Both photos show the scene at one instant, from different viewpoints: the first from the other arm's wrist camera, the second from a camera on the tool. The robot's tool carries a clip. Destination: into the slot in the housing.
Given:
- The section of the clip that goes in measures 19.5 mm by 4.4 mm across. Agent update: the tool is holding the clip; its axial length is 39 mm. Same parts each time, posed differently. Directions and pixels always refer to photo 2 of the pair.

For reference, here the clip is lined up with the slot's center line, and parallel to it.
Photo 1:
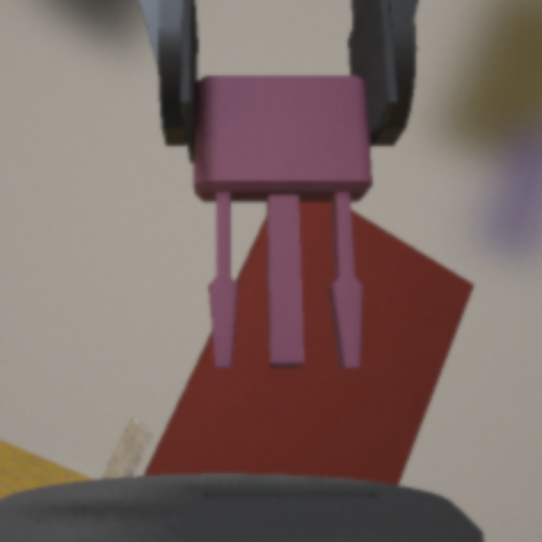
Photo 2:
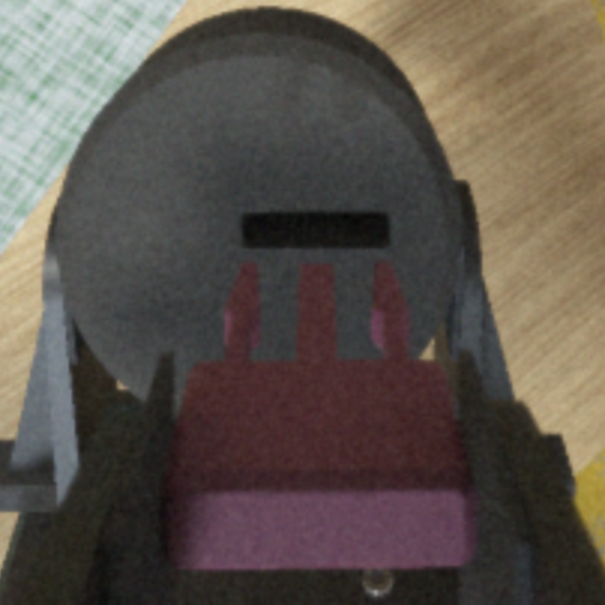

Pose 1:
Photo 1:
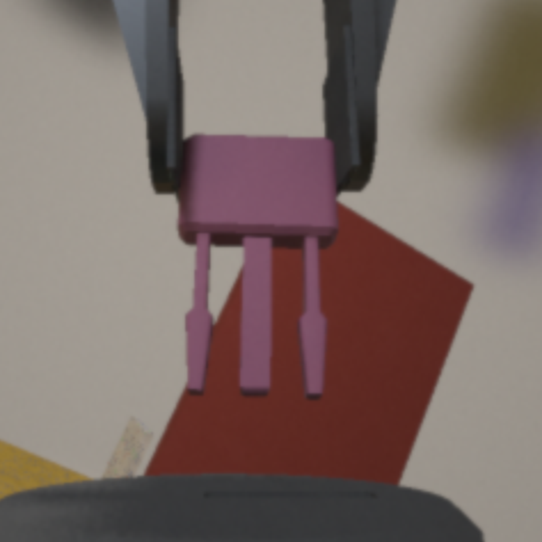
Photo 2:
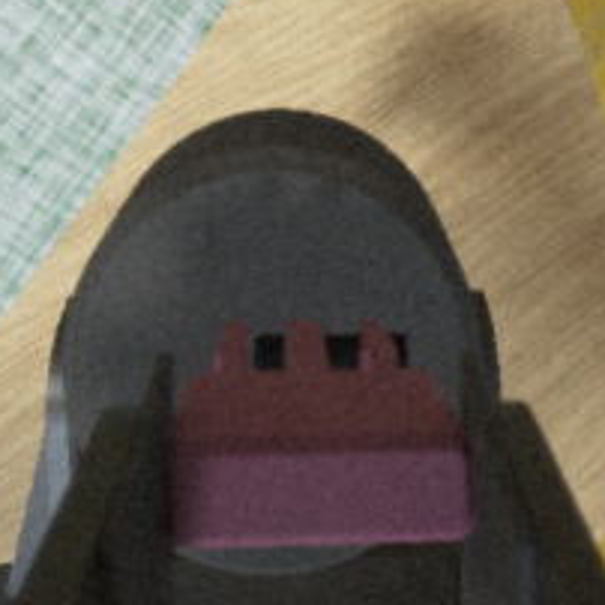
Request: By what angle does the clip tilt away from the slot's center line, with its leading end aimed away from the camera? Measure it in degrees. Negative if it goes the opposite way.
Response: 10
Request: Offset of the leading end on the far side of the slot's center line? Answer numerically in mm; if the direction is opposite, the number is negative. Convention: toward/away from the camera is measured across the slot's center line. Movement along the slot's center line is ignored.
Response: -7.2
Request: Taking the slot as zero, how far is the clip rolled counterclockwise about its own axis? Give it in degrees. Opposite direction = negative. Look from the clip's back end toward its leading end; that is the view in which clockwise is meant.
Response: -1

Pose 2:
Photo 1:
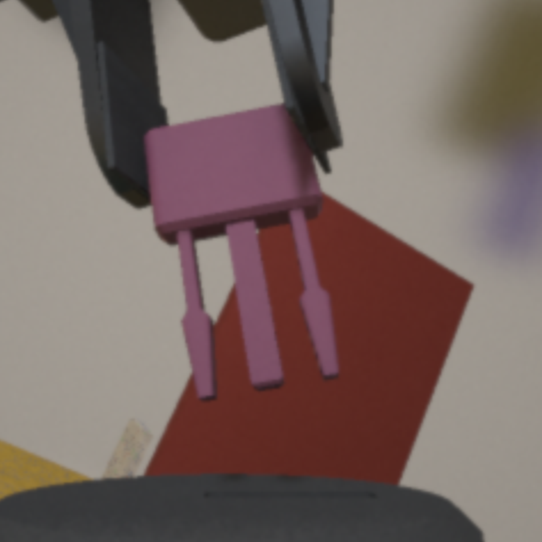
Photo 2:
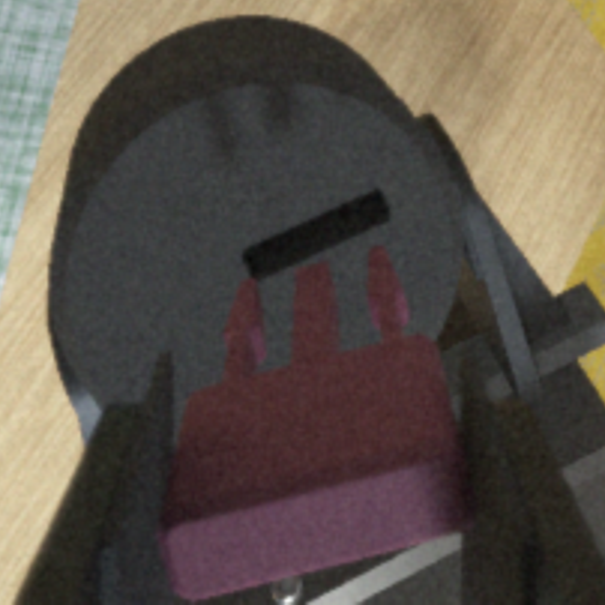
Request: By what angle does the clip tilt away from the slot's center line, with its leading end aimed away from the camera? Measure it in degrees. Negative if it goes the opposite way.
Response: 8
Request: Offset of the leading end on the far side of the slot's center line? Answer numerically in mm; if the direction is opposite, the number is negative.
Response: -1.5
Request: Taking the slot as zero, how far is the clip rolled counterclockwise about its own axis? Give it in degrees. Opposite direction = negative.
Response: -7

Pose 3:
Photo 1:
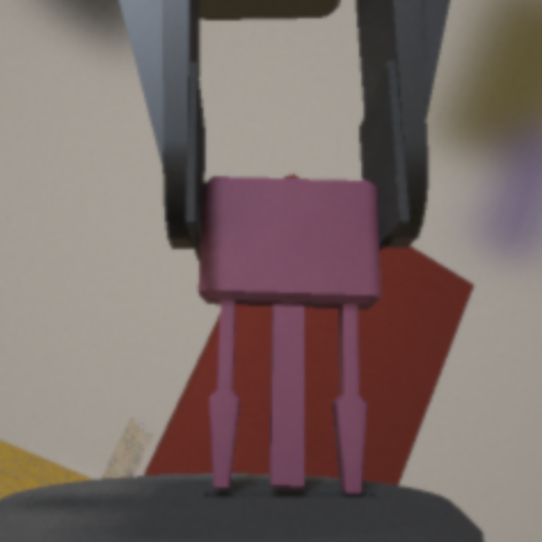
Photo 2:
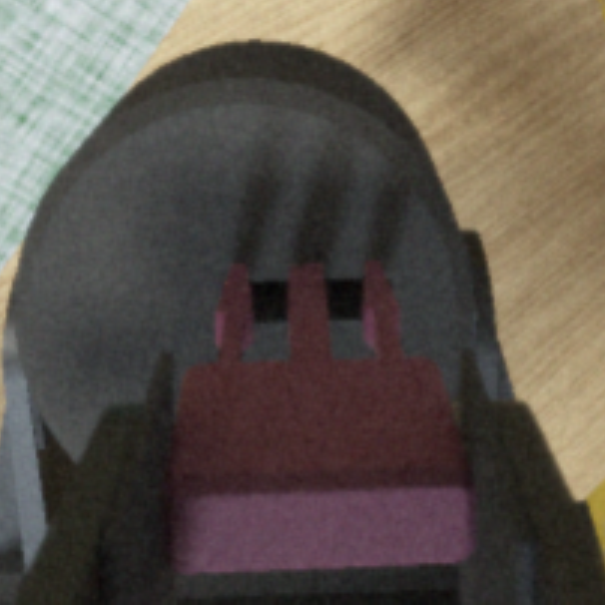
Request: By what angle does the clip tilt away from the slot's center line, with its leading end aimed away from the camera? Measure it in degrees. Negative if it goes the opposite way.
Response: 0
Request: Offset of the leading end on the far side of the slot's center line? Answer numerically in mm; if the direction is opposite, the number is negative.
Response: -2.5
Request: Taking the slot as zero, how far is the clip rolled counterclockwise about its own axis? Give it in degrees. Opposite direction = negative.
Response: -1

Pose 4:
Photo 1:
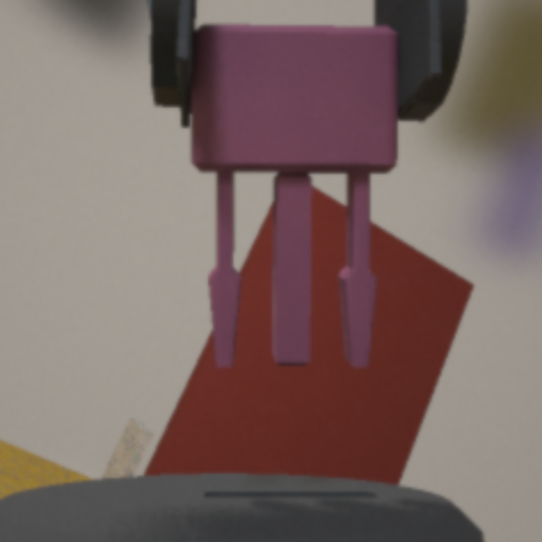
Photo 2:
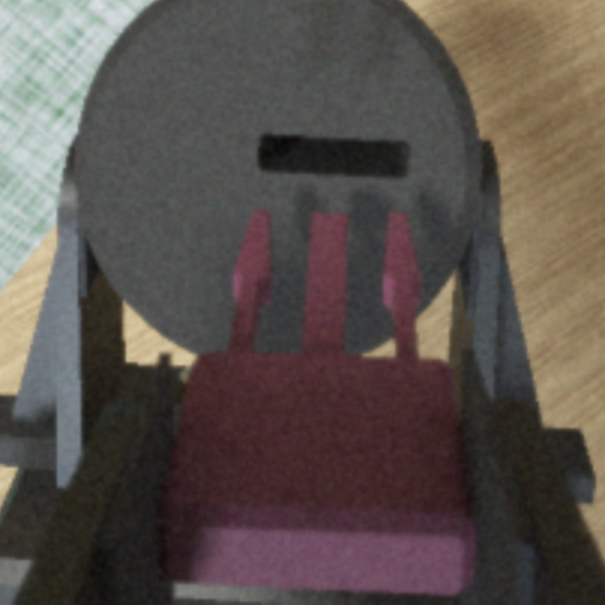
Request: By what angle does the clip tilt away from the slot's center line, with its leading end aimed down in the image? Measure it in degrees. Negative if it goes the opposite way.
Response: -18
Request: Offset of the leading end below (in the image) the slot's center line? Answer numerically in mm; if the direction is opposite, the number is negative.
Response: 4.6
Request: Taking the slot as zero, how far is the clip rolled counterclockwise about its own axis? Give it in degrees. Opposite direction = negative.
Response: 2
